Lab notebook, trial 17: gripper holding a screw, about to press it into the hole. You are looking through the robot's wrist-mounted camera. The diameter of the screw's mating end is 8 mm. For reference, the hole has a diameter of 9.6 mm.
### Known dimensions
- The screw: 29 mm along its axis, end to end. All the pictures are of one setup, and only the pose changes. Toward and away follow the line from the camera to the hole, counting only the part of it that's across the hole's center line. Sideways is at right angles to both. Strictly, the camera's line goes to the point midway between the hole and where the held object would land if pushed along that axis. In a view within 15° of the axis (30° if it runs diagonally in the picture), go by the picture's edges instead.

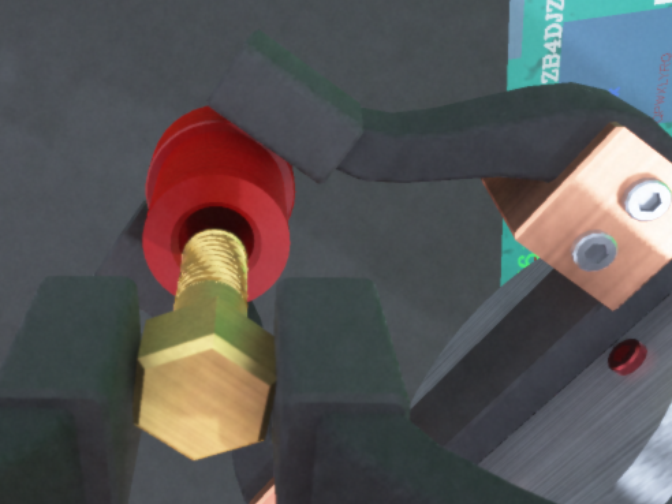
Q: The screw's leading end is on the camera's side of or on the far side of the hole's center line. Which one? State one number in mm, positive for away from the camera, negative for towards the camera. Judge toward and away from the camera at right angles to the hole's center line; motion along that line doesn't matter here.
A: 0.0
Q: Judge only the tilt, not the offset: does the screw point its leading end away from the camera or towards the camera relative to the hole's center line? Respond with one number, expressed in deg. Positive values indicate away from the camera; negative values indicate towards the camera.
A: 0.0
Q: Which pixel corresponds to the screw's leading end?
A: [214, 257]
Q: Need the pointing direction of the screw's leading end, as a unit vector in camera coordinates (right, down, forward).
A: [0.05, -0.53, 0.85]
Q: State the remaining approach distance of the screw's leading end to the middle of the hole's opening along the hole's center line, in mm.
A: 3.6 mm

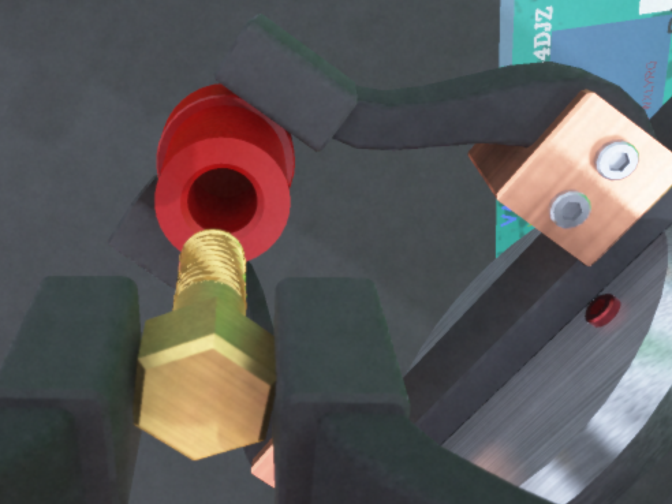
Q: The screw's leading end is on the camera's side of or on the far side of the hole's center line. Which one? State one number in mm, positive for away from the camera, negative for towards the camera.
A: 1.4
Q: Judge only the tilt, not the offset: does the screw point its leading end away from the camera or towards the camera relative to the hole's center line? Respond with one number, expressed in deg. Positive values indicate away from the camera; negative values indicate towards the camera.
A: -1.7
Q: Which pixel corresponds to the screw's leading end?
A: [212, 257]
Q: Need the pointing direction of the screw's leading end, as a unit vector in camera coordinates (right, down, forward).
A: [0.04, -0.53, 0.85]
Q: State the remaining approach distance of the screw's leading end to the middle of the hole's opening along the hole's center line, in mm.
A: 14.0 mm

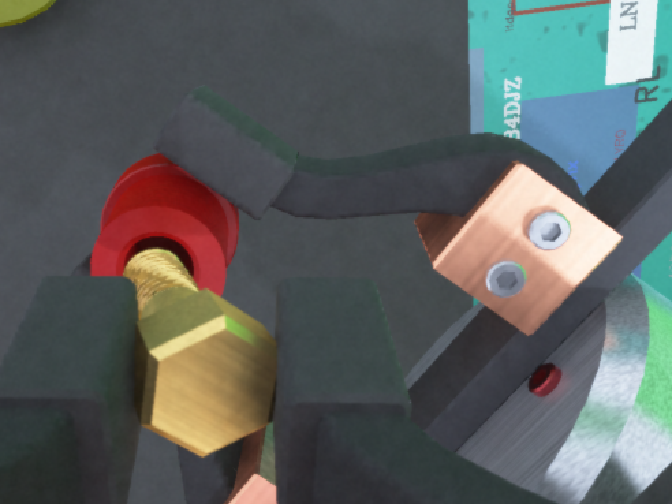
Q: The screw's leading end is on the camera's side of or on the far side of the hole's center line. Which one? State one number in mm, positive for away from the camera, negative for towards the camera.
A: -3.2
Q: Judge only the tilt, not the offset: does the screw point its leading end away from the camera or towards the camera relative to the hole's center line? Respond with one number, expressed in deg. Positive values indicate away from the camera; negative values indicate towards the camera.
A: 6.2
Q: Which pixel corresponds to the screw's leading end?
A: [153, 278]
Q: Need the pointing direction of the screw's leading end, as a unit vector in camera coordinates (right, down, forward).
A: [-0.25, -0.40, 0.88]
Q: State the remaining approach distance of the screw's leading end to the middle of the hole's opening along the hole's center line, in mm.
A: 9.8 mm

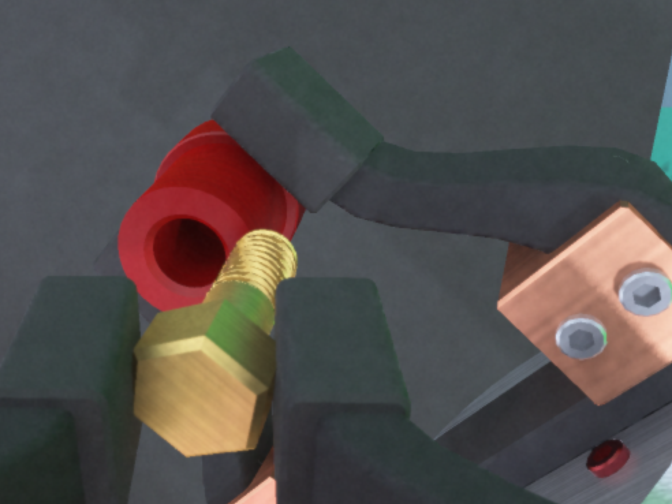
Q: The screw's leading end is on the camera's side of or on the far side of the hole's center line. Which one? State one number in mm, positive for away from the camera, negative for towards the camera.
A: -6.0
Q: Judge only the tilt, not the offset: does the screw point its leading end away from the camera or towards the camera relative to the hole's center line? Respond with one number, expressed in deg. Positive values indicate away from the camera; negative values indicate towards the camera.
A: -0.7
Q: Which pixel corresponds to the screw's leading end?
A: [266, 258]
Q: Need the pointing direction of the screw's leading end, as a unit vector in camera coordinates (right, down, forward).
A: [0.29, -0.52, 0.80]
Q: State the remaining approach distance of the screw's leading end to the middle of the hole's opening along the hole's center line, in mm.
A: 0.2 mm

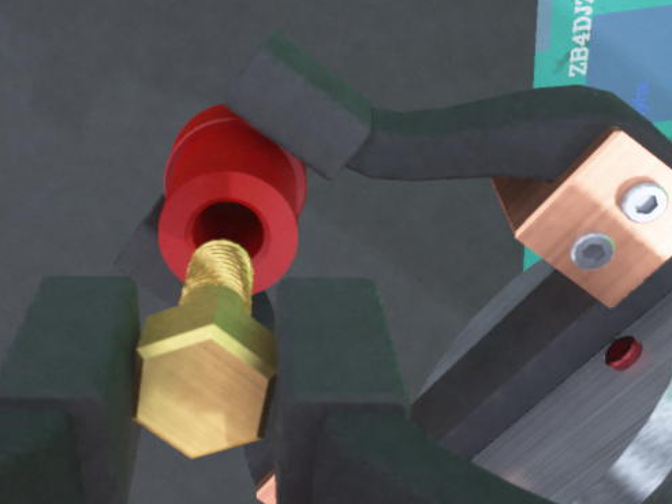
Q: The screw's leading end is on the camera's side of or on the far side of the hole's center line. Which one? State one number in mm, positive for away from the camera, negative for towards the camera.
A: -0.1
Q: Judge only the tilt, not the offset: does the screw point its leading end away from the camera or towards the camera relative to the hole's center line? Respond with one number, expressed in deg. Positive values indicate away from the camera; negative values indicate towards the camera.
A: 5.5
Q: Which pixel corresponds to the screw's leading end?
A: [220, 269]
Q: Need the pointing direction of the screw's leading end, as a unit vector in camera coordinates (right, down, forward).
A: [0.08, -0.46, 0.89]
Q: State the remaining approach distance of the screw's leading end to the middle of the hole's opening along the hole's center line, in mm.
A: 8.7 mm

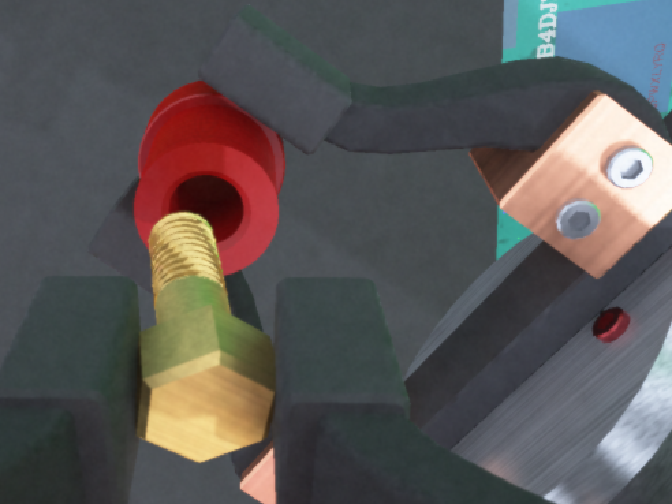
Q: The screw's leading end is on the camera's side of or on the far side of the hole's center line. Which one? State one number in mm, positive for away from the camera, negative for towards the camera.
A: 0.4
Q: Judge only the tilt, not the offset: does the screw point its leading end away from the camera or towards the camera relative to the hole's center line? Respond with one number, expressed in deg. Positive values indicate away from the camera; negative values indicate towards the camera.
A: -6.4
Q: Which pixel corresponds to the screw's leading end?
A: [181, 239]
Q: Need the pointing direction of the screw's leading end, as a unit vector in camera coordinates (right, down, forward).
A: [-0.11, -0.63, 0.77]
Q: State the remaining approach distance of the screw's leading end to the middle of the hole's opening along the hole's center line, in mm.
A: 7.5 mm

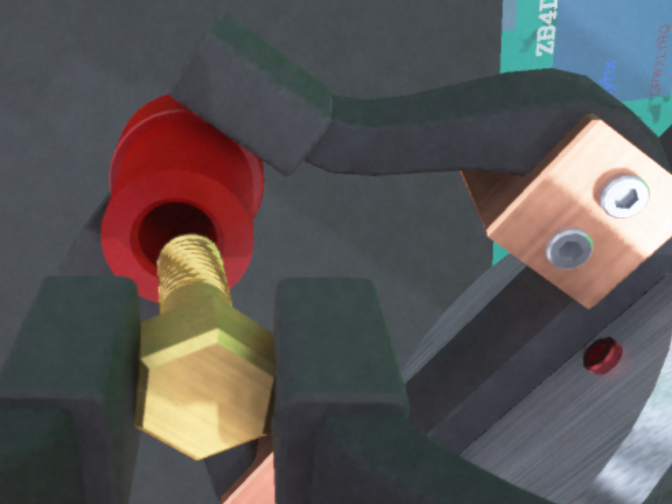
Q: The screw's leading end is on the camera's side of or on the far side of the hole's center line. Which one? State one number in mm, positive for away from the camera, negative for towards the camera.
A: 2.3
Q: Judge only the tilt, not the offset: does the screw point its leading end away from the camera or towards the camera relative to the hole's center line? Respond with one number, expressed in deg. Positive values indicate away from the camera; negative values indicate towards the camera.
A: 5.3
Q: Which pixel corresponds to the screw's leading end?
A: [189, 263]
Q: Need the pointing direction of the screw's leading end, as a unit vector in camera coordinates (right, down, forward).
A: [-0.07, -0.49, 0.87]
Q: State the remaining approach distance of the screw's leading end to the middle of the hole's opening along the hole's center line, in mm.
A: 0.7 mm

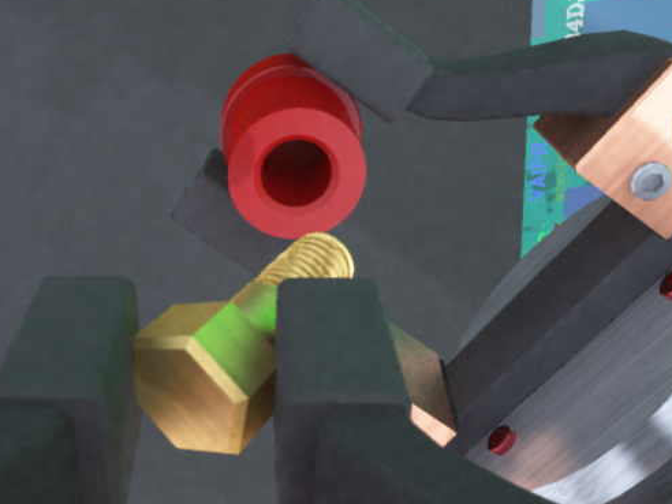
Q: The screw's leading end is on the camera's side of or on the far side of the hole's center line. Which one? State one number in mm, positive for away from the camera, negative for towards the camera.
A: 4.0
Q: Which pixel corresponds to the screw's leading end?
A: [323, 261]
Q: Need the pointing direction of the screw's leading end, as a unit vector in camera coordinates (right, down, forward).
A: [0.55, -0.49, 0.68]
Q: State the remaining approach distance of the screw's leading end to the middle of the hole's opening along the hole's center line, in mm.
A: 17.9 mm
